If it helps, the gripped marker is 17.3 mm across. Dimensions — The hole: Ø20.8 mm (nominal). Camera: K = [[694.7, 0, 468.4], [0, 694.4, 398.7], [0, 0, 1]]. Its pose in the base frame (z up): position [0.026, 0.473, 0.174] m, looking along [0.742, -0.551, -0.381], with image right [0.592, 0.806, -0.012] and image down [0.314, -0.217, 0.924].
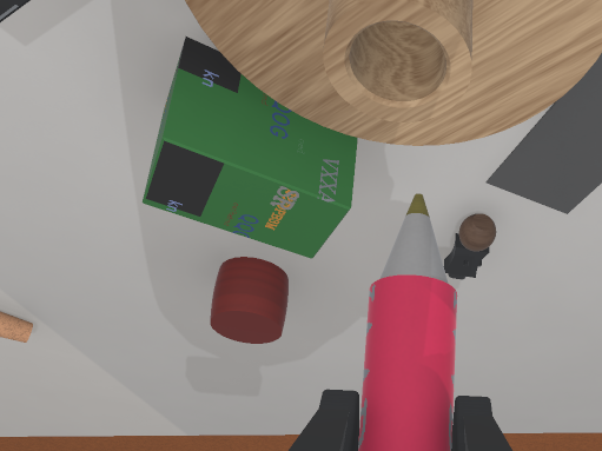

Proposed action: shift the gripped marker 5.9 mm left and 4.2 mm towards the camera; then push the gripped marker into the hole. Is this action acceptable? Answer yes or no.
No. Swing the gripped marker's back end 8° towards the camera, pivoting on its leading end. Then make that move, and push it straight in.

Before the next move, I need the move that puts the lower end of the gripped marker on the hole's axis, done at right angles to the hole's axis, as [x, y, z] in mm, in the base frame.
[-7.1, -1.4, 0.0]

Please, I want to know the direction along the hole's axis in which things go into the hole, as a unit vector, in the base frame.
[0.00, 0.00, -1.00]

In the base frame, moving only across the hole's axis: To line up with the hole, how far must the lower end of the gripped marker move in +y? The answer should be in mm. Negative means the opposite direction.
-1.4

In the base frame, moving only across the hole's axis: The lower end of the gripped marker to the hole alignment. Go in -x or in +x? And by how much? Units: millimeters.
-x, 7.1 mm

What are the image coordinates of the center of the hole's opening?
[398, 67]

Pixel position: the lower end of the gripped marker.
[418, 195]

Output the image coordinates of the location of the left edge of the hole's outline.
[349, 61]

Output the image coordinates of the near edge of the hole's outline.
[399, 25]

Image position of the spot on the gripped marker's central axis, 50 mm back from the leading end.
[405, 435]

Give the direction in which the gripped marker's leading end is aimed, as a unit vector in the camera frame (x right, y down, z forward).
[0.03, -0.97, 0.25]

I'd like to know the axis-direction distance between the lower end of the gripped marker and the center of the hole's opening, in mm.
30.0 mm

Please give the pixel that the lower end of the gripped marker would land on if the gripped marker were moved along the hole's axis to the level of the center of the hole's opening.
[424, 85]

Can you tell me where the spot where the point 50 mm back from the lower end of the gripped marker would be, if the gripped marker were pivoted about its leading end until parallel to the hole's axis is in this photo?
[407, 424]
